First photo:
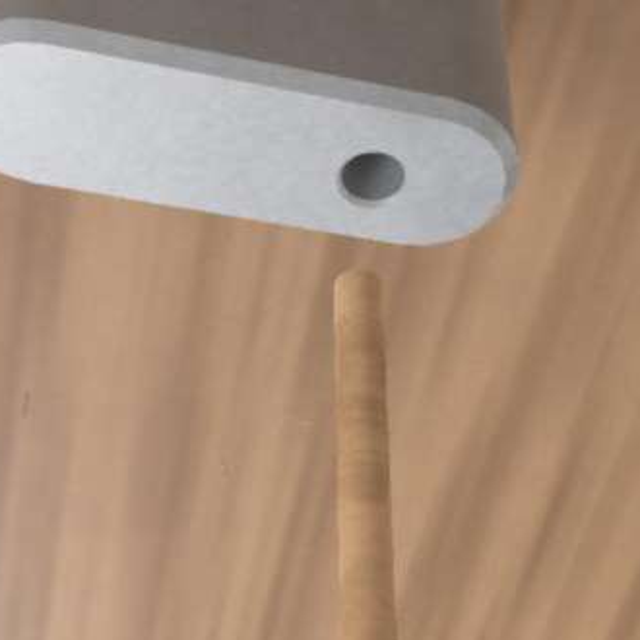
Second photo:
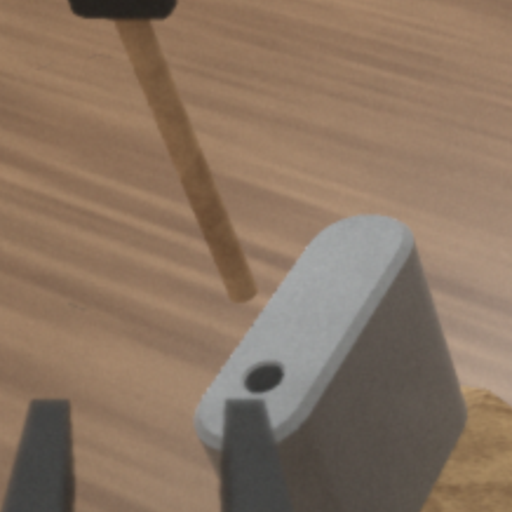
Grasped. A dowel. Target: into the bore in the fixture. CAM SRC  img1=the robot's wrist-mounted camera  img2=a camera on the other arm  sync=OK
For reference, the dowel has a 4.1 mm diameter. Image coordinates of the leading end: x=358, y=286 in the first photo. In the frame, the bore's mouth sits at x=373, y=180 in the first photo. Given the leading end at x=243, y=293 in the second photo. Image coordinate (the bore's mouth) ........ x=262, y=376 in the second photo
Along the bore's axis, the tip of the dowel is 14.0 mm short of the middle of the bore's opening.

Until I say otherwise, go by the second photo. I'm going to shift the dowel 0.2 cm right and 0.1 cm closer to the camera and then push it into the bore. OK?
Not yet. That move goes the wrong way. Shift the dowel 0.2 cm left and 0.1 cm closer to the camera. Then guide it straight in.

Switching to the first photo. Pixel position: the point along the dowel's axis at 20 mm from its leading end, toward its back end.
x=364, y=479

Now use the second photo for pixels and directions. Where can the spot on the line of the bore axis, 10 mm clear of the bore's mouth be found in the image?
x=240, y=324

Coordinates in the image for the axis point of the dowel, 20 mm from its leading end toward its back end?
x=195, y=175

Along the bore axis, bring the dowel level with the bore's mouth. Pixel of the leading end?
x=274, y=367

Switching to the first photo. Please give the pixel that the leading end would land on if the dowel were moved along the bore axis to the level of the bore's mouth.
x=354, y=169

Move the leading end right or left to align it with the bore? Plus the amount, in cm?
0.2 cm right

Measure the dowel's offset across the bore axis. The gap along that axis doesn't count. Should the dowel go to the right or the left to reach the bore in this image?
The right

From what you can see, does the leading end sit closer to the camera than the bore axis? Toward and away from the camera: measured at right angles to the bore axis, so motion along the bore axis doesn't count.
Yes

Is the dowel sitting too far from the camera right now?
No
